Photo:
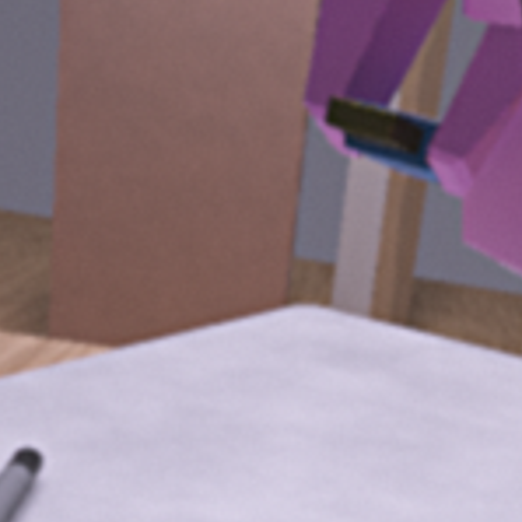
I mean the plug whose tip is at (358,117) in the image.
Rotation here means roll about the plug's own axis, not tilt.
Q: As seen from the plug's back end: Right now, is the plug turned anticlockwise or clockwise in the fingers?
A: clockwise
